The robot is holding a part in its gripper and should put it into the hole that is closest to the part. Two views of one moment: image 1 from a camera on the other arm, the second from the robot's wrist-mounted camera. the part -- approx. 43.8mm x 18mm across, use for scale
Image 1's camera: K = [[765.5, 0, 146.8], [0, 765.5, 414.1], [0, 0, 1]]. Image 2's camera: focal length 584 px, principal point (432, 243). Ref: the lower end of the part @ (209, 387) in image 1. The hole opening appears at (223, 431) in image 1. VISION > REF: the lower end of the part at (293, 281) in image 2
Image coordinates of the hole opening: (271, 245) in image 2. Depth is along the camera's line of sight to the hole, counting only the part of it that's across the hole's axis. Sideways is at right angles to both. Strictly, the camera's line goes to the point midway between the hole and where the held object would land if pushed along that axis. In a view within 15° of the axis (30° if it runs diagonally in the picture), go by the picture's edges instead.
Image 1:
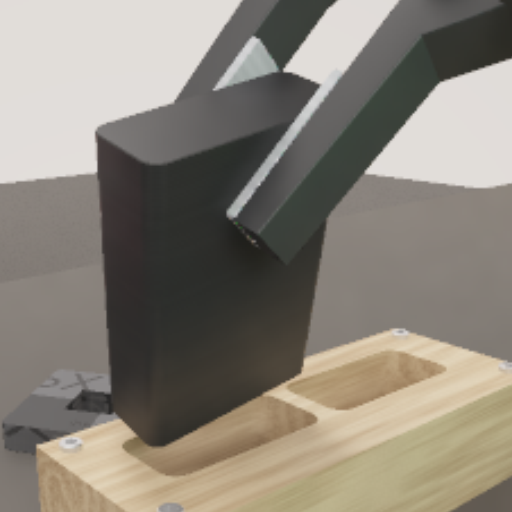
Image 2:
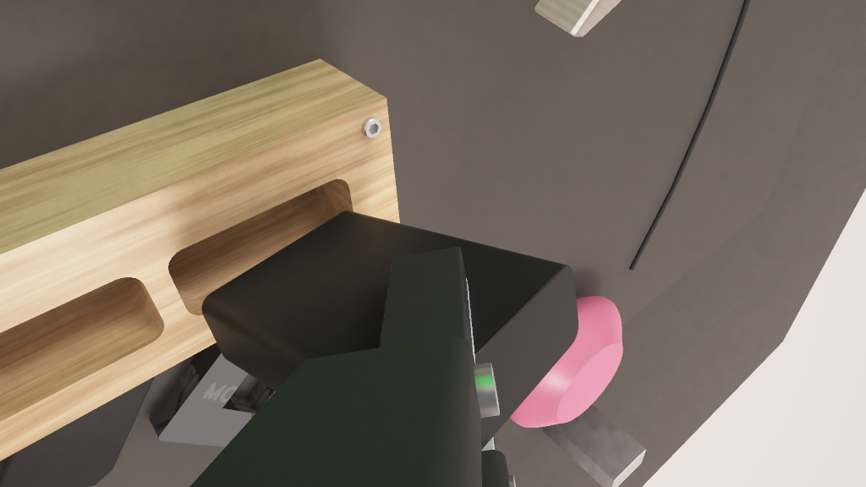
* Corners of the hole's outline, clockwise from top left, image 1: (114, 444), (264, 392), (326, 419), (172, 481)
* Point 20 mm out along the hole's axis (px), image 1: (227, 347)
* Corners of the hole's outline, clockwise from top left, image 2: (162, 258), (346, 173), (357, 235), (192, 321)
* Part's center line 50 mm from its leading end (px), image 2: (456, 348)
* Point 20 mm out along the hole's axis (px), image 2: (314, 291)
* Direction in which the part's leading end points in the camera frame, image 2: [-0.74, -0.20, 0.65]
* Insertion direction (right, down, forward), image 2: [-0.63, -0.49, 0.60]
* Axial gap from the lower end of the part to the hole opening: 9 mm
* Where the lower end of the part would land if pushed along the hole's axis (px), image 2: (276, 262)
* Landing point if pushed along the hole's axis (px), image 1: (208, 423)
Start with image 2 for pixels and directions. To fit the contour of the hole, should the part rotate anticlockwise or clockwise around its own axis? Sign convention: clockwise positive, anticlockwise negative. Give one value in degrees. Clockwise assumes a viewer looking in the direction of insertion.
-2
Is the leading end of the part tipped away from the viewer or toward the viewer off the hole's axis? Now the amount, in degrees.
Away, 10°
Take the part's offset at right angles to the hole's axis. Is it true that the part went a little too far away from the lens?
Yes
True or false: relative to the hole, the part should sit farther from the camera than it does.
False
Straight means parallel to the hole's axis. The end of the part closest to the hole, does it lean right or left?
It leans left.
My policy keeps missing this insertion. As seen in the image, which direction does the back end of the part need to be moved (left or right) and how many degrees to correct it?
Left, 15 degrees
